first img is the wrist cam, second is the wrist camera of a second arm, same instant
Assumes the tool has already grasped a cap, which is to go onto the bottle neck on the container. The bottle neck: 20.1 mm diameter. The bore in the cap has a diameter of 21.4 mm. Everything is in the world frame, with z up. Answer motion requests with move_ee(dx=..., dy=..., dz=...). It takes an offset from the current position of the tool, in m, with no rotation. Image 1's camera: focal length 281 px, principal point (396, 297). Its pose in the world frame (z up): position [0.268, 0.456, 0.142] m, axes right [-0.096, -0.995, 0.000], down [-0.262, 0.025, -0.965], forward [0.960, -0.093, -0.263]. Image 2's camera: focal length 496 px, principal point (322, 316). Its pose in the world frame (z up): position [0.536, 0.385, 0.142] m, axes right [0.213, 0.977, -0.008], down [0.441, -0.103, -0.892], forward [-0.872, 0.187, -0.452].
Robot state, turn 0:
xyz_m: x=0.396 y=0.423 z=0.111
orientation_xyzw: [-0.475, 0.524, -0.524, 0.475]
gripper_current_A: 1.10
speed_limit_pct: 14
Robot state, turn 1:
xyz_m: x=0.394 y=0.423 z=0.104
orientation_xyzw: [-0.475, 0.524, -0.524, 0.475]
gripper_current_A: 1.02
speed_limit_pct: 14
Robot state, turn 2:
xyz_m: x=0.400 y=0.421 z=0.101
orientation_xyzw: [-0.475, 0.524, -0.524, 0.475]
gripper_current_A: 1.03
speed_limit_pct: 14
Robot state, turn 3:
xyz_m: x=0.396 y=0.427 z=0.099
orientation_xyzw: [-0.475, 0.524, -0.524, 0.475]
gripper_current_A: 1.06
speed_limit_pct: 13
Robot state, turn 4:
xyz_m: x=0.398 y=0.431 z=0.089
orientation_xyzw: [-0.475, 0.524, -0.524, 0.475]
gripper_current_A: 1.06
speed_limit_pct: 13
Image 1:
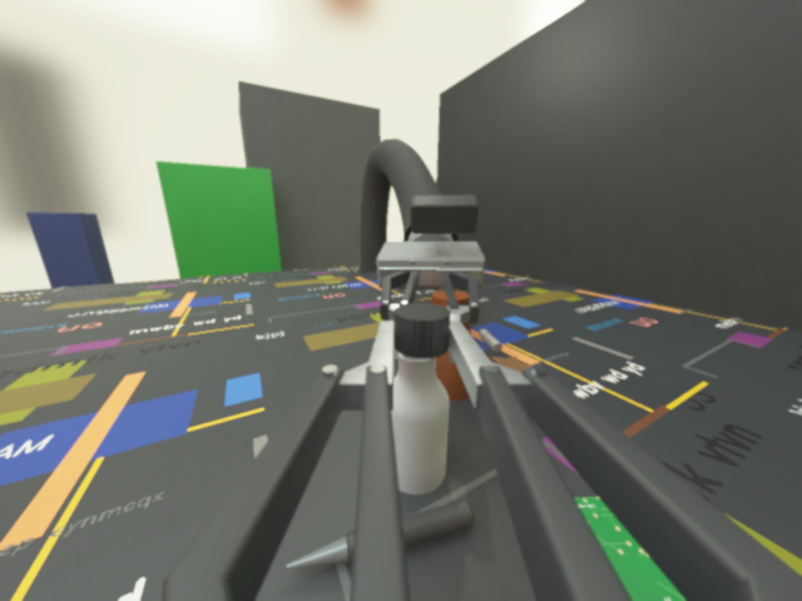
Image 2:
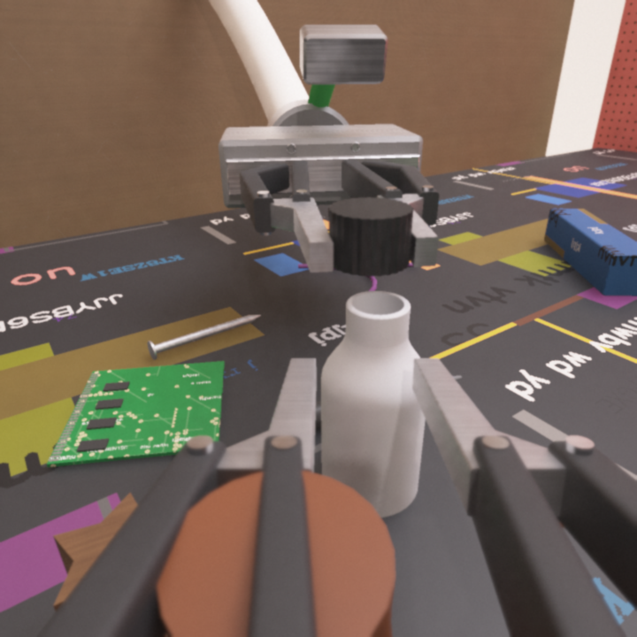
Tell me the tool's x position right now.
0.398
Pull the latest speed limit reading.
13%
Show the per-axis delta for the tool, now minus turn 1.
x=0.004 y=0.008 z=-0.015
